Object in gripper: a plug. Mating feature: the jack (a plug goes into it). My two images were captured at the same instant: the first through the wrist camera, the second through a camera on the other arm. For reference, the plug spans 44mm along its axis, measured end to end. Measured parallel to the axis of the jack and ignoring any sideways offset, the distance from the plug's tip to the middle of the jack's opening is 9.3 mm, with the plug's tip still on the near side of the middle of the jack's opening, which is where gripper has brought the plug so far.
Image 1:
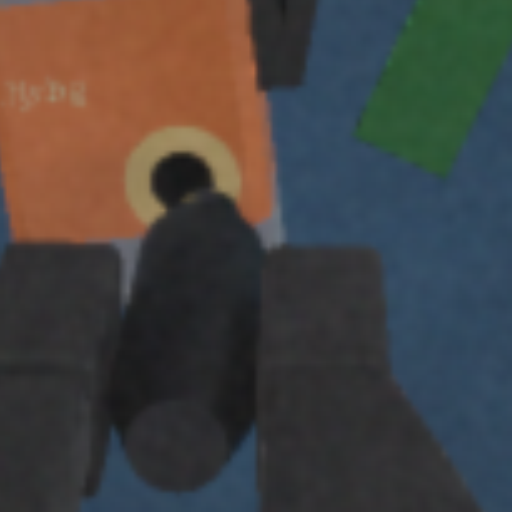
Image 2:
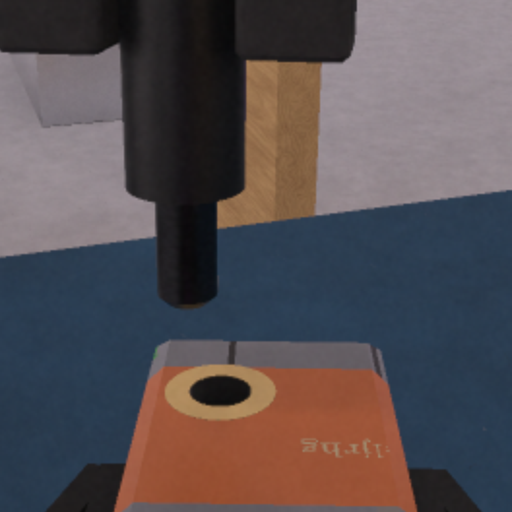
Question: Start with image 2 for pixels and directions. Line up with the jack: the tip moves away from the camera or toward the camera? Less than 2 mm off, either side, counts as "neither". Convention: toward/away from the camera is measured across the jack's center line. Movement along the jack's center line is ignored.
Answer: neither
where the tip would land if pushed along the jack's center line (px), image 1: [214, 179]
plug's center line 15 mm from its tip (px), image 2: [185, 141]
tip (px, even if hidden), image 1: [209, 215]
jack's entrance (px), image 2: [220, 391]
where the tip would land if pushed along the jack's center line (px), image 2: [189, 390]
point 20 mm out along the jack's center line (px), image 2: [219, 189]
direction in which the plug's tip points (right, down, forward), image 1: [0.00, -0.43, 0.90]
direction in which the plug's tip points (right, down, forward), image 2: [-0.01, 0.94, 0.34]
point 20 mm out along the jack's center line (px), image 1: [166, 265]
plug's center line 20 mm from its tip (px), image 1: [196, 307]
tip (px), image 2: [187, 300]
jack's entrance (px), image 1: [182, 182]
